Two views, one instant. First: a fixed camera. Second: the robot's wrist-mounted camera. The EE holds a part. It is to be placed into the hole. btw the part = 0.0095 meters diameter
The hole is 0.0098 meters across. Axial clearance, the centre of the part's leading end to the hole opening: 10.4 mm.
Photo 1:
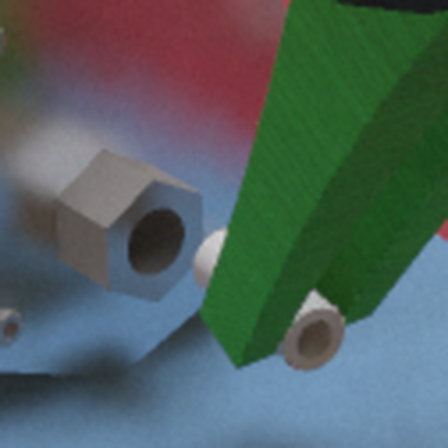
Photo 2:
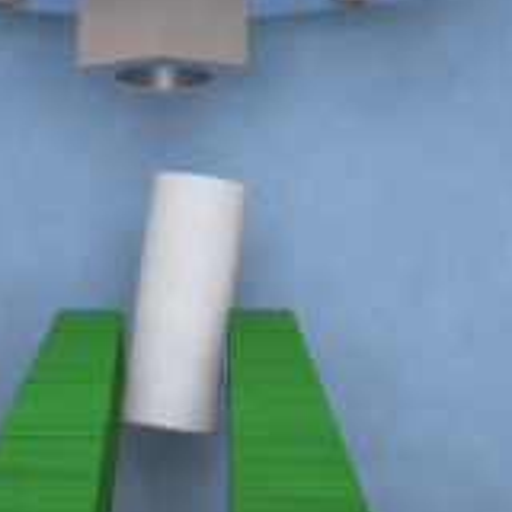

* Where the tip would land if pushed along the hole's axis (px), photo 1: (177, 234)

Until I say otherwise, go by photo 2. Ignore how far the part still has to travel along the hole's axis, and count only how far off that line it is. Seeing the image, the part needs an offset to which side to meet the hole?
The left
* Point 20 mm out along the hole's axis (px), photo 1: (245, 295)
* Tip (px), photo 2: (200, 181)

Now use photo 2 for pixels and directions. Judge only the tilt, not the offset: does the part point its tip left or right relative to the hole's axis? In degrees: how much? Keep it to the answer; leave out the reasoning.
Right, 8 deg
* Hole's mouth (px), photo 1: (156, 242)
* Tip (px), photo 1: (223, 261)
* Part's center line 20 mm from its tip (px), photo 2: (172, 381)
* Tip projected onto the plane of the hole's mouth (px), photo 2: (200, 77)
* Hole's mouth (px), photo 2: (164, 77)

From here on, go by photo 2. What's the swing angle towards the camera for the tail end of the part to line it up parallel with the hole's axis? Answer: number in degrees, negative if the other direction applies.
2
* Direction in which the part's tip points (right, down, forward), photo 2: [0.14, -0.99, 0.02]

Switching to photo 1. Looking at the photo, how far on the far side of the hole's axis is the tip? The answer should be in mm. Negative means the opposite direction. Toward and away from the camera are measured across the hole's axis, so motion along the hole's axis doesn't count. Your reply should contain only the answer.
2.7

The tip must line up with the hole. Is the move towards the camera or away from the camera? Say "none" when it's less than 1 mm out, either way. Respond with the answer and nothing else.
Towards
